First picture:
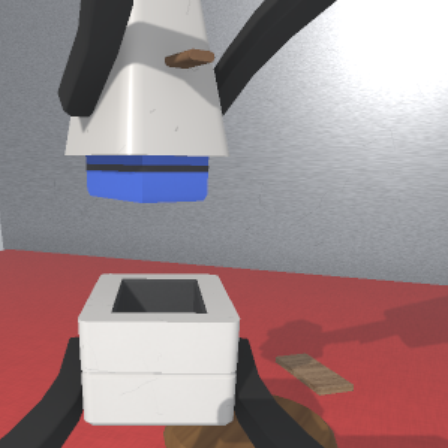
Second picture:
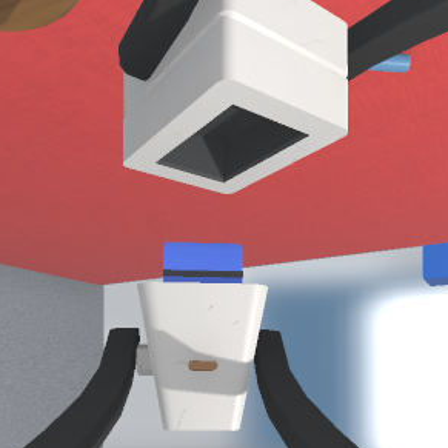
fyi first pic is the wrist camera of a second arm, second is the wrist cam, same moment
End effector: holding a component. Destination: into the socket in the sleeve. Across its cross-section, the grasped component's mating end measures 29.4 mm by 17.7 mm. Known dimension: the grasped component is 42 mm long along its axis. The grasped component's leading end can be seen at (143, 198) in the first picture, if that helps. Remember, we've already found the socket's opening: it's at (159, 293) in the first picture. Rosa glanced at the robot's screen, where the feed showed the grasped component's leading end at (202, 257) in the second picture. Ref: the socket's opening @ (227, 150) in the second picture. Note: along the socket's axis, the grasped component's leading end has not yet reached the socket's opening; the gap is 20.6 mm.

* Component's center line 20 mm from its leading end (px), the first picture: (143, 109)
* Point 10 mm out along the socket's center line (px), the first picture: (159, 251)
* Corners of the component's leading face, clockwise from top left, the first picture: (90, 195), (145, 194), (203, 200), (142, 203)
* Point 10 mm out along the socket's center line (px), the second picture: (227, 194)
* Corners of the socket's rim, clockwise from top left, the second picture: (158, 162), (233, 107), (305, 135), (223, 181)
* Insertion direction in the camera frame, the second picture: [0.00, -1.00, 0.04]
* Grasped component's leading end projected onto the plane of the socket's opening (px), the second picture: (203, 178)
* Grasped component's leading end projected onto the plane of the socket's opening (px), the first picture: (144, 278)
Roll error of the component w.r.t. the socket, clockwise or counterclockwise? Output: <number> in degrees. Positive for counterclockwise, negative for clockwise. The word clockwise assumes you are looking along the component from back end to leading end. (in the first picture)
+32
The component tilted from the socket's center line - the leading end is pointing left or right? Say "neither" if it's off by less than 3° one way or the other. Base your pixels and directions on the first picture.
neither
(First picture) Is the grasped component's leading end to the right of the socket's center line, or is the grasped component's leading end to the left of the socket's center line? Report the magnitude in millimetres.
3.8 mm left
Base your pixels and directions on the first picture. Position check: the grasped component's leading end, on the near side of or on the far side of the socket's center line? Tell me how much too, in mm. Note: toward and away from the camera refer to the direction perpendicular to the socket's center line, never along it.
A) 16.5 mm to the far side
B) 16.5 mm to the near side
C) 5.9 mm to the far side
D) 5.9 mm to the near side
A
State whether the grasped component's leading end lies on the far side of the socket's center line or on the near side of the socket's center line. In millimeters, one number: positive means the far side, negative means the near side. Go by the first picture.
+16.5
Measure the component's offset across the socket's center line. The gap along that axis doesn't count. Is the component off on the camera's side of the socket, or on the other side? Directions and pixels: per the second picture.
the other side
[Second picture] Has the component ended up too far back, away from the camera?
Yes
